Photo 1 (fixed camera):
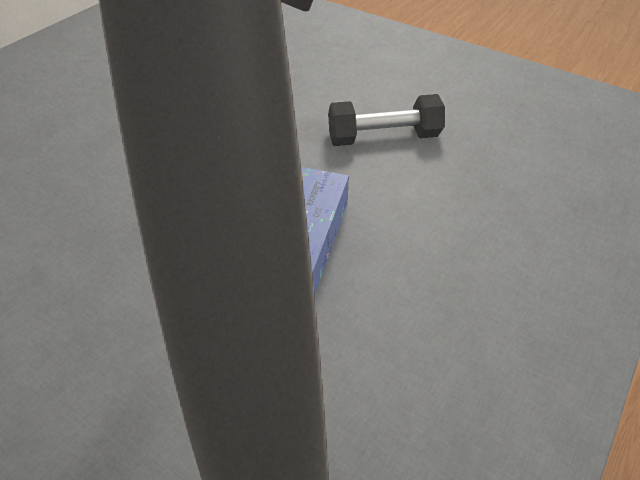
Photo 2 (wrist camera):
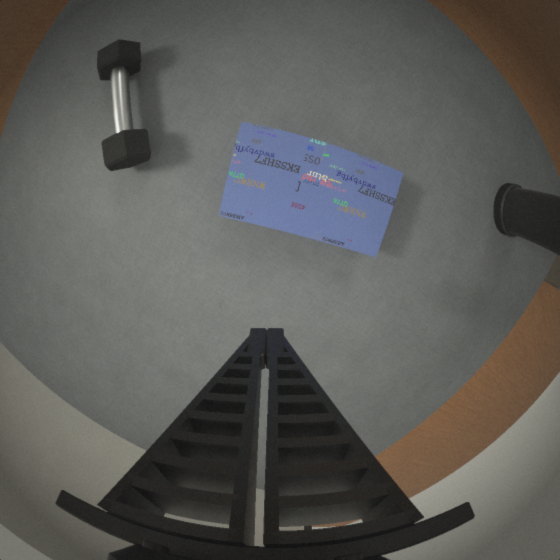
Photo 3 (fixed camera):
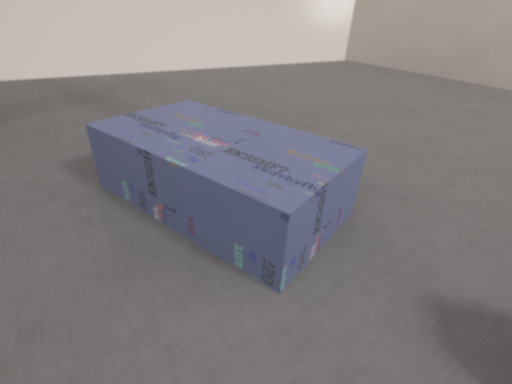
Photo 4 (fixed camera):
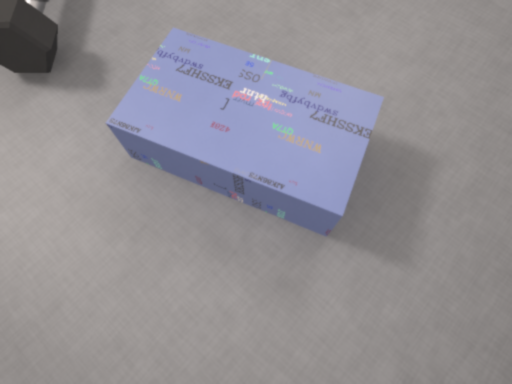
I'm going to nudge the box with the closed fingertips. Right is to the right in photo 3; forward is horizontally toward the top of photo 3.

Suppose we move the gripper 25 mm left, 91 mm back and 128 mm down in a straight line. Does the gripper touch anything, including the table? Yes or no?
No
